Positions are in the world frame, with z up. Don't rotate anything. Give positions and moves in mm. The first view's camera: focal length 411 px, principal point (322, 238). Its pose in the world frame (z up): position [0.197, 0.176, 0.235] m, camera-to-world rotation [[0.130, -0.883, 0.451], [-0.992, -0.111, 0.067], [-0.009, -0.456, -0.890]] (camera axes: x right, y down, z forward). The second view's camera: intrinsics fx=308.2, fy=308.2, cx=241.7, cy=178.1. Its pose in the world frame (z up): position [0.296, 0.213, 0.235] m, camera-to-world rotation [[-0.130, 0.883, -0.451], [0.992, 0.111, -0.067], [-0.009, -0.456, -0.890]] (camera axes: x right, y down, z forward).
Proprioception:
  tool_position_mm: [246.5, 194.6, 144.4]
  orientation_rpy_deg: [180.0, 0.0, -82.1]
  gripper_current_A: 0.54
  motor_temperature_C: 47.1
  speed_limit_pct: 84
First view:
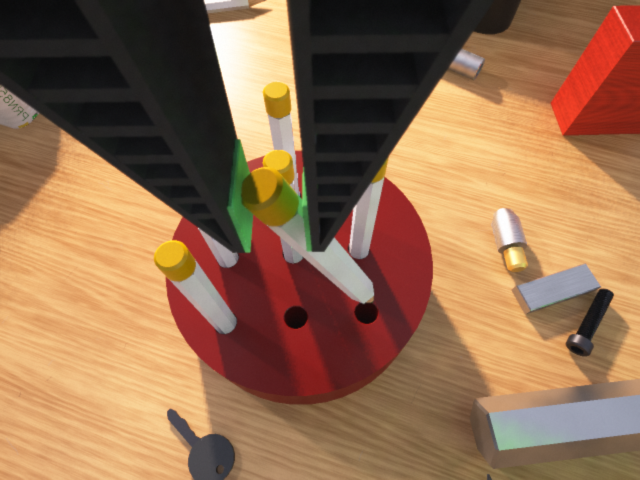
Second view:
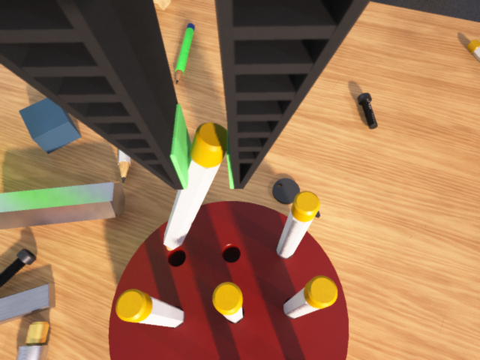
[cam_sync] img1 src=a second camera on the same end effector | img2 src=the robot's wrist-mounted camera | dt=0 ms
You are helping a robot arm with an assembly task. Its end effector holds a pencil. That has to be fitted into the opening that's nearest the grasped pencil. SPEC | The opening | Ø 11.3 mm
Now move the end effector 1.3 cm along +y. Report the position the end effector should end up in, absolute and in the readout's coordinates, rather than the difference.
[246.5, 207.6, 144.4]
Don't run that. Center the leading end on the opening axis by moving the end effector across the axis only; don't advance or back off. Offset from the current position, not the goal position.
[-0.1, 1.1, 0.0]
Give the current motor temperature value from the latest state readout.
47.1 C
